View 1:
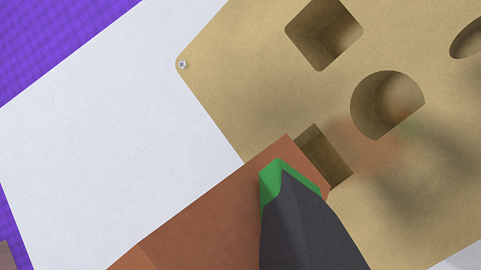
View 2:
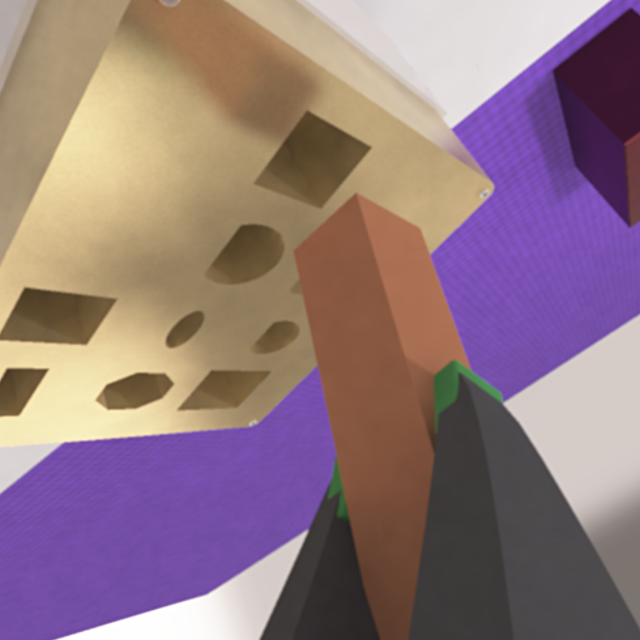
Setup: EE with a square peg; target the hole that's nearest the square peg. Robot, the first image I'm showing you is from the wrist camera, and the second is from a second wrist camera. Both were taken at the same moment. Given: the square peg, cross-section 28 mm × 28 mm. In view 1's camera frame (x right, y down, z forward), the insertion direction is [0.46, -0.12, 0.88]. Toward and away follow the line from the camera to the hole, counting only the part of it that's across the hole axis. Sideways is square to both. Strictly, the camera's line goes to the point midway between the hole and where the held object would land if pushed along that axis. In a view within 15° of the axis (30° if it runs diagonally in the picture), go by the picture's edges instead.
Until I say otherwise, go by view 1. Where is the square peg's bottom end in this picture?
(282, 180)
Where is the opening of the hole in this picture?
(310, 166)
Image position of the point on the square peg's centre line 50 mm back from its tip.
(253, 216)
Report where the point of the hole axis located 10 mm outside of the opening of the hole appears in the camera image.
(303, 170)
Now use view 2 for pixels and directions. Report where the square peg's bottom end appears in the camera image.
(358, 239)
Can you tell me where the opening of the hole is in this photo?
(314, 164)
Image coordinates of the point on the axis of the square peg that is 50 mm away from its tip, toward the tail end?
(400, 385)
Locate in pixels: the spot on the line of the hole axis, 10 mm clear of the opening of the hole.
(326, 185)
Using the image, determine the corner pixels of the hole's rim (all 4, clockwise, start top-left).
(307, 109), (372, 147), (320, 209), (252, 183)
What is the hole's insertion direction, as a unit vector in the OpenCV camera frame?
[-0.46, -0.79, 0.40]
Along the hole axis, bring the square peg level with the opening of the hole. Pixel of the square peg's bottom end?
(315, 165)
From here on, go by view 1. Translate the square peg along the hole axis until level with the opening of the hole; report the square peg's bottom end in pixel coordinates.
(309, 165)
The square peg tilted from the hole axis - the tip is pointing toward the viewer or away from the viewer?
Away
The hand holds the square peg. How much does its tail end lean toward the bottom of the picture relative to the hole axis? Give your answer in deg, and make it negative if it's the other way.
7
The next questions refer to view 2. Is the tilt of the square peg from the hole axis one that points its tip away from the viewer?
Yes
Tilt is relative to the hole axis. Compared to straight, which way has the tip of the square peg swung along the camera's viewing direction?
Away from the camera
